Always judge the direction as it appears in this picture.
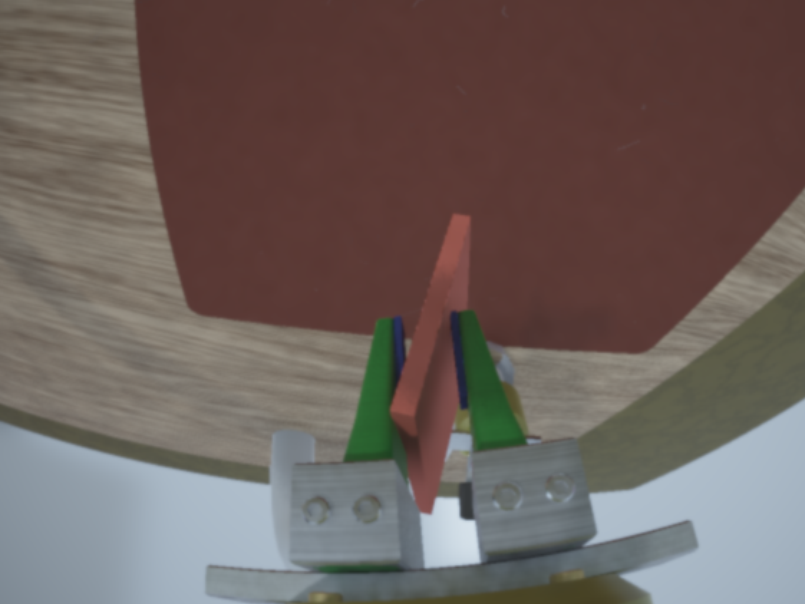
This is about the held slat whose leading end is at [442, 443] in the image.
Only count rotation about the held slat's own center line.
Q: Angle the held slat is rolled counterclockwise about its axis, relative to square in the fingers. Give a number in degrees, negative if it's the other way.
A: -18
